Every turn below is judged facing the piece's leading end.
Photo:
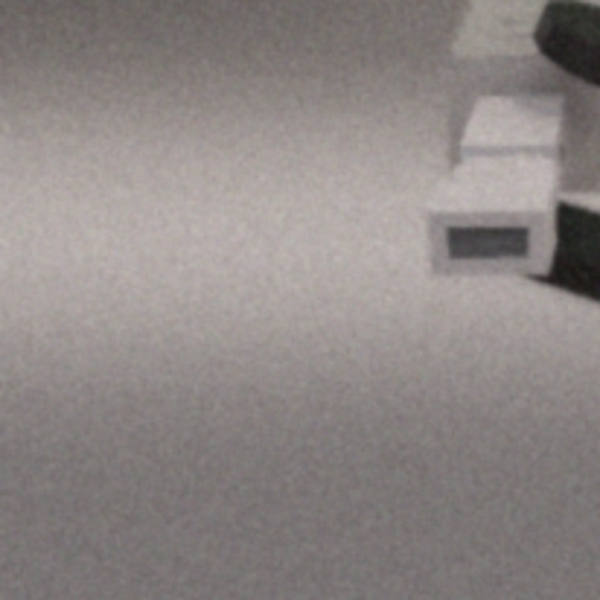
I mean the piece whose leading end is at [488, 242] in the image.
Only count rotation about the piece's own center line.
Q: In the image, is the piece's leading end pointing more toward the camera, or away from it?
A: Toward

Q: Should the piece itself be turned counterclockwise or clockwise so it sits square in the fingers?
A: Clockwise
